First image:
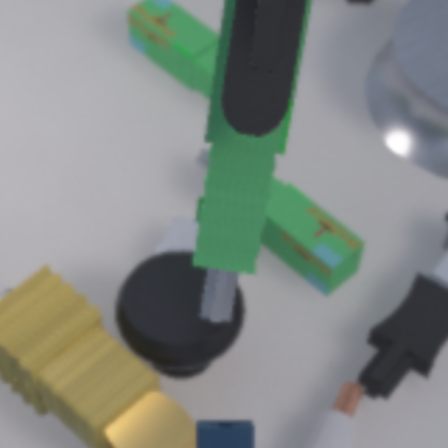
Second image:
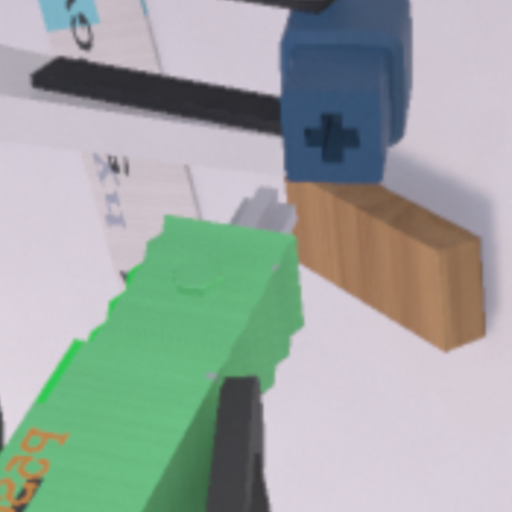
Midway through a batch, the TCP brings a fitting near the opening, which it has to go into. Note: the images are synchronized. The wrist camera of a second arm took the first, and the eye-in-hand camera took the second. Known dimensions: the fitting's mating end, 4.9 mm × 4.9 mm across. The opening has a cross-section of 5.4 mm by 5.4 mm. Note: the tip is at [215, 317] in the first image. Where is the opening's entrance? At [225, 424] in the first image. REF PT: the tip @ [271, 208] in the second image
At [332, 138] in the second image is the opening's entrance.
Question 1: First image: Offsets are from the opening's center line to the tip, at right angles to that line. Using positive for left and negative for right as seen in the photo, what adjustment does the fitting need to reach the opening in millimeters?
-2 mm
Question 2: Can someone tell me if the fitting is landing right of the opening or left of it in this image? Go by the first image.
It's landing left of it.
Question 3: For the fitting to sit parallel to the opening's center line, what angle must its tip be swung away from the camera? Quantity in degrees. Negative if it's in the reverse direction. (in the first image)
-13
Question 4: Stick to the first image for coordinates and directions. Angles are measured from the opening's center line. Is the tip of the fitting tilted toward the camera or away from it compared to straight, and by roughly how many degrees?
Away from the camera, 13°
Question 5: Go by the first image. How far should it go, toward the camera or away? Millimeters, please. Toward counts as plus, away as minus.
-4 mm
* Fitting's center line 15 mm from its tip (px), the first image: [230, 225]
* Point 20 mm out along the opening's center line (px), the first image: [226, 305]
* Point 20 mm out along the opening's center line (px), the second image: [309, 237]
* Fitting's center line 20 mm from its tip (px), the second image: [189, 351]
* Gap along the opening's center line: 18 mm
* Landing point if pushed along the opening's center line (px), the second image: [294, 120]
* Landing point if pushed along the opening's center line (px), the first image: [214, 427]
